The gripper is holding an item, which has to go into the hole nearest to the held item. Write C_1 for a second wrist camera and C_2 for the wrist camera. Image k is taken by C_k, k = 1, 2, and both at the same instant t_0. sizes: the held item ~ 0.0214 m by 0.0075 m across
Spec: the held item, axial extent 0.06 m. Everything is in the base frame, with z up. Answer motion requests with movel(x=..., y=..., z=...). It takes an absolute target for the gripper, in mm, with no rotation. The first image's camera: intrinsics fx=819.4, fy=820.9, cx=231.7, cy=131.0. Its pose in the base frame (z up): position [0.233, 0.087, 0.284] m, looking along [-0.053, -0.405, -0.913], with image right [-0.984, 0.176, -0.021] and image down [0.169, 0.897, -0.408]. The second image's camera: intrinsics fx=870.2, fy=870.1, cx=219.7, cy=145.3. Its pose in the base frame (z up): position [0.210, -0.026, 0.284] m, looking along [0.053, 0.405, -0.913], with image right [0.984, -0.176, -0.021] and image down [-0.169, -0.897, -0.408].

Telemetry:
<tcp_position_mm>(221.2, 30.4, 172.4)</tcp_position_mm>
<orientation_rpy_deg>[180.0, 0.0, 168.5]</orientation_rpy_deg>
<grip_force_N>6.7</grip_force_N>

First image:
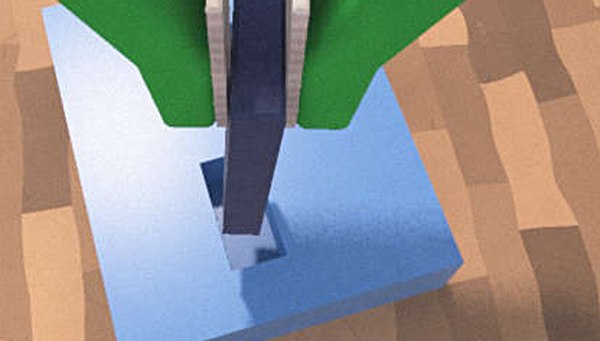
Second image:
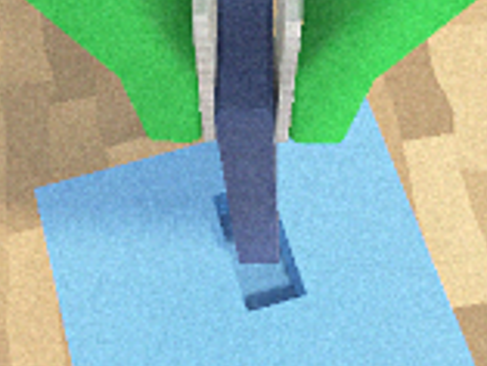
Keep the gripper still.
movel(x=221.2, y=30.4, z=172.4)
